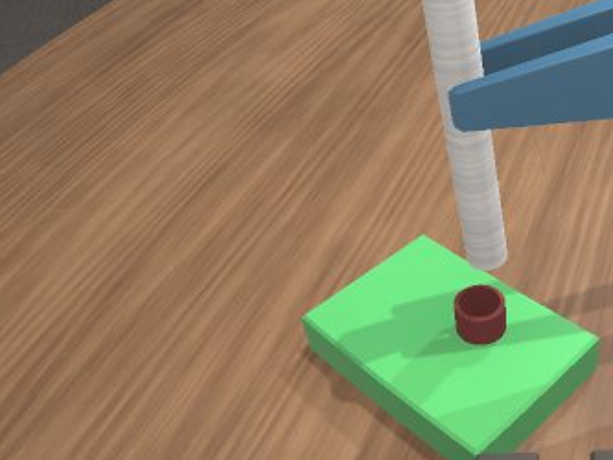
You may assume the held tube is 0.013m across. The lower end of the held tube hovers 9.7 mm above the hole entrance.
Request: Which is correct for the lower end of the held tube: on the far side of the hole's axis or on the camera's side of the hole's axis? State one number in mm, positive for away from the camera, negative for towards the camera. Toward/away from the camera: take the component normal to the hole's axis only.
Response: 10.8
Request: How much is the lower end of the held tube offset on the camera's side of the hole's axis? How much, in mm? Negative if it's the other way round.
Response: -10.8
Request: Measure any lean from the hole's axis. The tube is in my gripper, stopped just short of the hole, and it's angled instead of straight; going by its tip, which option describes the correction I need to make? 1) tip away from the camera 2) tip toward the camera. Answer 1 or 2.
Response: 2
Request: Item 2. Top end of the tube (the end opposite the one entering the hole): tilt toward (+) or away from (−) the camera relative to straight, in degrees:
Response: 2°
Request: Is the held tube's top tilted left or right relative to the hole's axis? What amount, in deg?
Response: Left, 4 degrees
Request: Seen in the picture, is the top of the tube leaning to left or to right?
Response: left
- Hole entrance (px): [479, 301]
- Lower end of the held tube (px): [487, 256]
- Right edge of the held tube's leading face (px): [507, 254]
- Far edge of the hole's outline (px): [478, 287]
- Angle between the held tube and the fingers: 90 degrees
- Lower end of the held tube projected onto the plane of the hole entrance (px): [488, 277]
